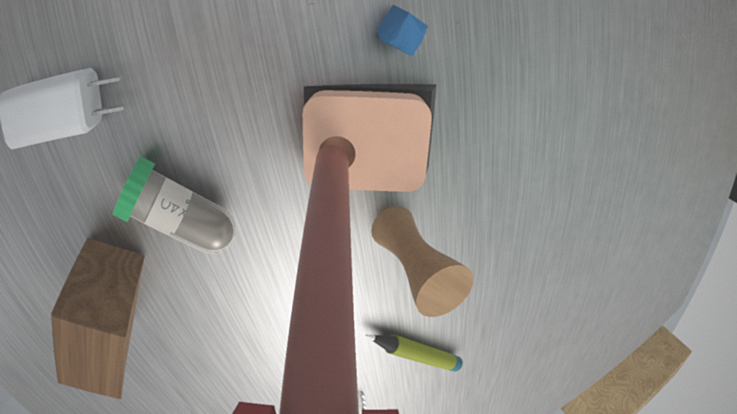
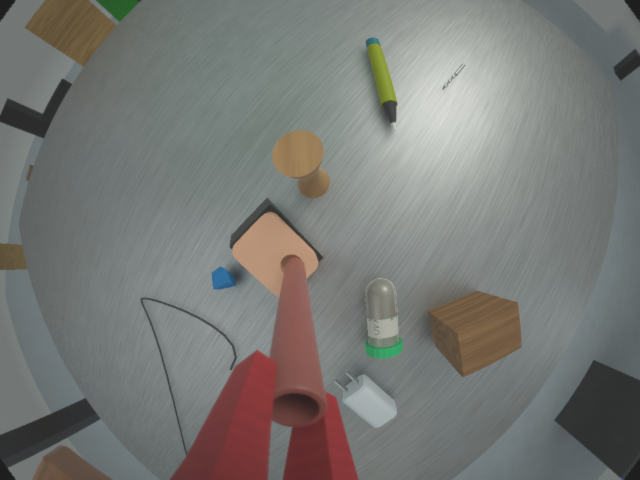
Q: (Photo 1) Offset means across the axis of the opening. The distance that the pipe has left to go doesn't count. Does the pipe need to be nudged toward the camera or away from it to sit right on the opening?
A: Toward it
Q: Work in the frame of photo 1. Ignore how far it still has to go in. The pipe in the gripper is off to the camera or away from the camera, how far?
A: Away from the camera, 2.0 mm.
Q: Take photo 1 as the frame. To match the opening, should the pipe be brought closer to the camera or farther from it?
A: Closer
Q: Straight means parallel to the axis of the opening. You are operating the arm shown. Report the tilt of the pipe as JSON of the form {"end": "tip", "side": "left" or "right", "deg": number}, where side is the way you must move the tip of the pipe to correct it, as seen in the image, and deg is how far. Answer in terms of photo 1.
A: {"end": "tip", "side": "right", "deg": 4}
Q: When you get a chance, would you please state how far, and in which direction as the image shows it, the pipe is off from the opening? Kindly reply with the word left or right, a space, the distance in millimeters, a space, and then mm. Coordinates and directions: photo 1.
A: left 1.4 mm
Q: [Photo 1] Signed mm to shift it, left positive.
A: -1.4 mm
